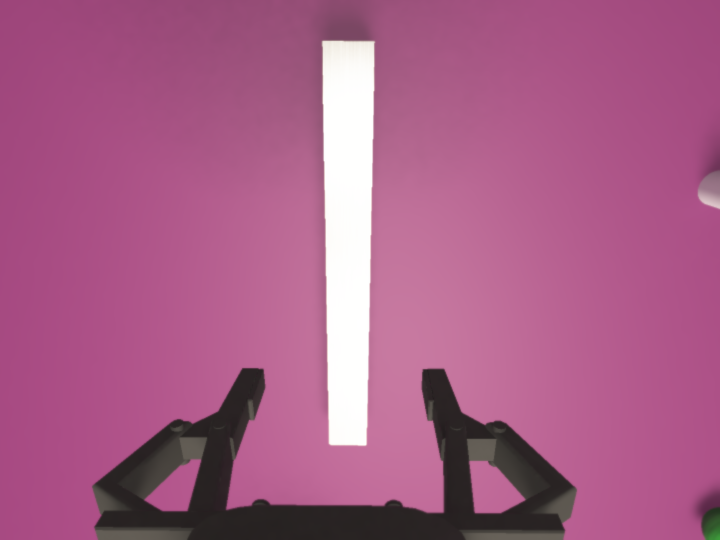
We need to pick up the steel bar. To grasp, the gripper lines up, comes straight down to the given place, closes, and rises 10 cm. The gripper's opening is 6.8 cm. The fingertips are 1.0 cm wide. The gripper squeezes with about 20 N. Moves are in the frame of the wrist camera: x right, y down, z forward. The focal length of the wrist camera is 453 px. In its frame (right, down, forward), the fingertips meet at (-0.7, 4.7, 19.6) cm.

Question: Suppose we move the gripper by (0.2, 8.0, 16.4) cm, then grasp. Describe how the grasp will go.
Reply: It swings in the fingers, since they grip too far from its center of mass.
